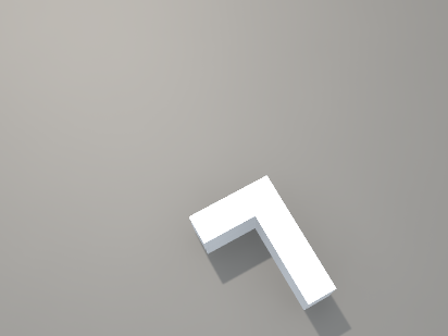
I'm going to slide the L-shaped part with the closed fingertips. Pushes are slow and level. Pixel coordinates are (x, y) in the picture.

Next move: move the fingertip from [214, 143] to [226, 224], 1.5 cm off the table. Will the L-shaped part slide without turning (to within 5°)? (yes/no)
no
